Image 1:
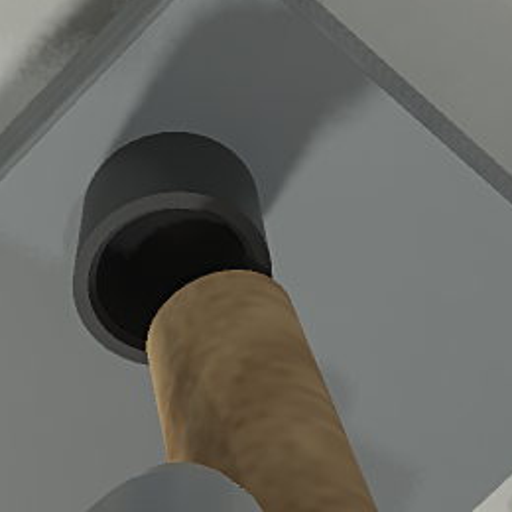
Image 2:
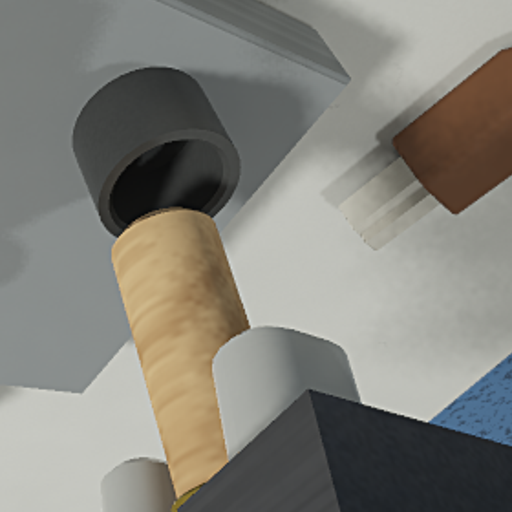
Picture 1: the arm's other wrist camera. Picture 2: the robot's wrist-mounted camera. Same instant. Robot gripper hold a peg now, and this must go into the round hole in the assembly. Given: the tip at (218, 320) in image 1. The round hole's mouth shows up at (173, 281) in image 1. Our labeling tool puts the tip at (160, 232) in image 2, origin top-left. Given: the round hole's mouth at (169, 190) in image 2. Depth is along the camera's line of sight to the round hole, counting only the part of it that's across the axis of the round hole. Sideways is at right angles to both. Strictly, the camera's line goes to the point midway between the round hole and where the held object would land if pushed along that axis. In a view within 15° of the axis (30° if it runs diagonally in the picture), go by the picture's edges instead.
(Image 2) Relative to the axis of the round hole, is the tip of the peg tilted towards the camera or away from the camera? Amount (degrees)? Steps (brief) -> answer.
If it were straight, the peg would be seen about 50° from end-on
It's seen about 58° from end-on
Its back end leans 58 - 50 = 8° away from the camera, so its tip points towards the camera
So: 8 degrees towards
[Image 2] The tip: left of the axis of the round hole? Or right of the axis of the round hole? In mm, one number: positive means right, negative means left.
-3.7
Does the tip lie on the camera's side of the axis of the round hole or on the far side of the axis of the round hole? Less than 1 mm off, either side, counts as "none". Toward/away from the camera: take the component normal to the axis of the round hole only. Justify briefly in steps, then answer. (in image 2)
Image 2: tip at (160, 232), round hole at (169, 190)
Image 1: tip at (218, 320), round hole at (173, 281)
Let g be the gap along the axis, d the offset away from image 2's camera, and s the offset to the right in image 2
s ≈ -3.7 mm
In image 2 it looks 4.7 mm out along the axis: 0.74 g + 0.67 d + 0.01 s = 4.7
In image 1 it looks 4.5 mm across the axis (right is positive): 0.99 d - 0.16 s = 4.5
Solving: g = 2.8 mm, d = 3.9 mm
So: far side
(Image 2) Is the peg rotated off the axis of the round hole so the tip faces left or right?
right
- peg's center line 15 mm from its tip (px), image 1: (253, 438)
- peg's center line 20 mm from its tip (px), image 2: (197, 355)
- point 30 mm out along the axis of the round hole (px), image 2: (250, 358)
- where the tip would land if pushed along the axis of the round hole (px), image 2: (154, 218)
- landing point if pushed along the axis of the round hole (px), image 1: (216, 302)
